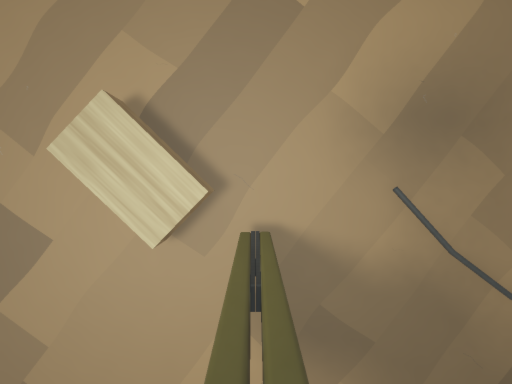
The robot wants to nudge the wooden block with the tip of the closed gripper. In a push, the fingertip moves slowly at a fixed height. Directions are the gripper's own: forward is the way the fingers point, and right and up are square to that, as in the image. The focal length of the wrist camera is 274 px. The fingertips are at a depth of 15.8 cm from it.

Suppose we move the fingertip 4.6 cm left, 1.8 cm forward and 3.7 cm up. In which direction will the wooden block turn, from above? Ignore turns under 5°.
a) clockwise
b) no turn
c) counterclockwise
c

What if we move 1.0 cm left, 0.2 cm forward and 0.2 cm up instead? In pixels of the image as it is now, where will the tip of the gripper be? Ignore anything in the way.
[237, 238]
